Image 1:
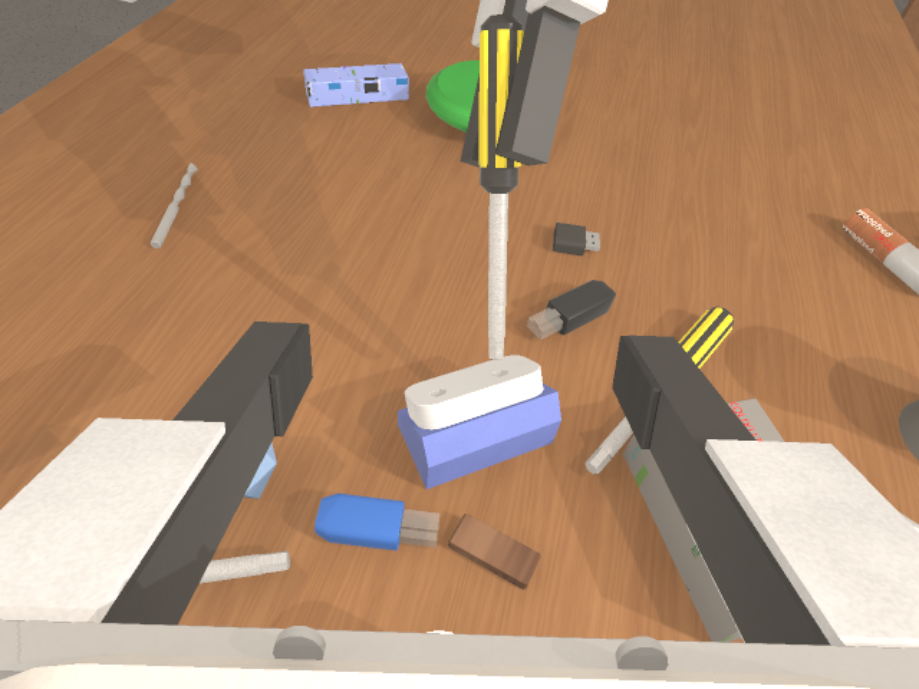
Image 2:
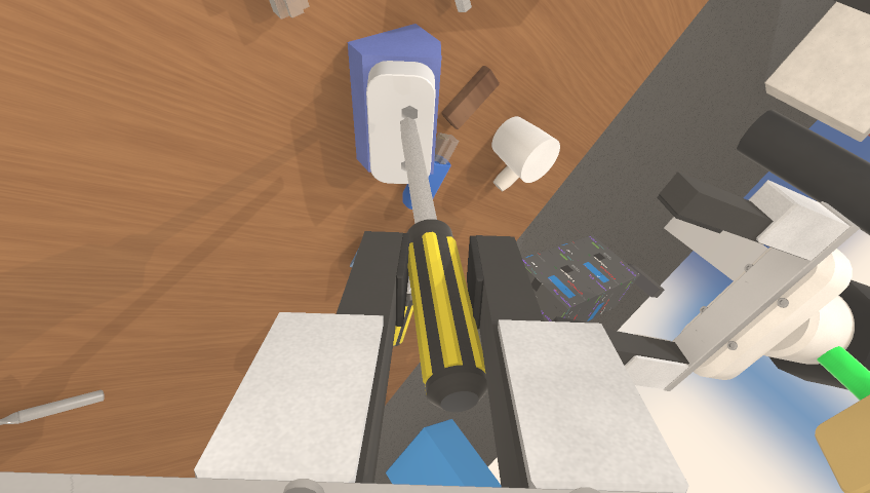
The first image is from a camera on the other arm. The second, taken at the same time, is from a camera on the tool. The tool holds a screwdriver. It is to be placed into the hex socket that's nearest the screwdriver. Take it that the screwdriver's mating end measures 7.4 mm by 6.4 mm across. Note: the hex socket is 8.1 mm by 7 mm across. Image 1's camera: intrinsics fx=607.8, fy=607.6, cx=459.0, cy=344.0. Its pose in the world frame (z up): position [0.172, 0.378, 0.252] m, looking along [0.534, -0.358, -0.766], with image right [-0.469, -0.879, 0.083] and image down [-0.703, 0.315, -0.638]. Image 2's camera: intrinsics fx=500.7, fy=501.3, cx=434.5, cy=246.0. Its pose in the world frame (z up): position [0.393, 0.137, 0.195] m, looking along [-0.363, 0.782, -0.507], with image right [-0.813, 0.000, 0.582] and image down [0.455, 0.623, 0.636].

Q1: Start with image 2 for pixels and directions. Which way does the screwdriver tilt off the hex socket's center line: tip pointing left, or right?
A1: left

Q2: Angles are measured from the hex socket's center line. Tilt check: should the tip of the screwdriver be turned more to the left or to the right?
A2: right

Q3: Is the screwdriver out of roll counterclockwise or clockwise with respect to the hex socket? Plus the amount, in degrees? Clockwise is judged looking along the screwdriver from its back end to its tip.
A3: counterclockwise, 1°

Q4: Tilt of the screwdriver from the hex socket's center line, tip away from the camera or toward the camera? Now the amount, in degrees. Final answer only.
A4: away, 7°

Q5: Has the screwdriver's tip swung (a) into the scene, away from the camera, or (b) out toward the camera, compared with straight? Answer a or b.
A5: a

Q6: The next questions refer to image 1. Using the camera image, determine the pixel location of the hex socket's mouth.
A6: (500, 373)

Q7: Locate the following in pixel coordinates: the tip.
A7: (496, 357)

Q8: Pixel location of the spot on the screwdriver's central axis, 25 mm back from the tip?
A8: (497, 302)

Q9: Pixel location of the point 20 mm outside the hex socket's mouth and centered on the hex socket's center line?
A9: (493, 330)

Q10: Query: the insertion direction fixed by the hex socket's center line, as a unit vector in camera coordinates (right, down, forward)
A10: [0.16, 0.94, 0.31]

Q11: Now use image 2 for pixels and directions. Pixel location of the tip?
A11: (407, 124)

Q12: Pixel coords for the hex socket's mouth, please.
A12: (409, 113)

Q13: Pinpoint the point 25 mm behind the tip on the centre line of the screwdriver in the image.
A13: (413, 155)

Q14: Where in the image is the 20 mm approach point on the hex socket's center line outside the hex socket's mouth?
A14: (408, 142)

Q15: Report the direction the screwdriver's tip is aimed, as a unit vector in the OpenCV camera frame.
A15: [-0.13, -0.67, 0.73]

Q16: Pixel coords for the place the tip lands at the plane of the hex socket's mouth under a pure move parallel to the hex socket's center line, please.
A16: (408, 114)

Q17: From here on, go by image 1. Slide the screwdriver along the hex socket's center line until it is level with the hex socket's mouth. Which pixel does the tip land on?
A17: (498, 373)
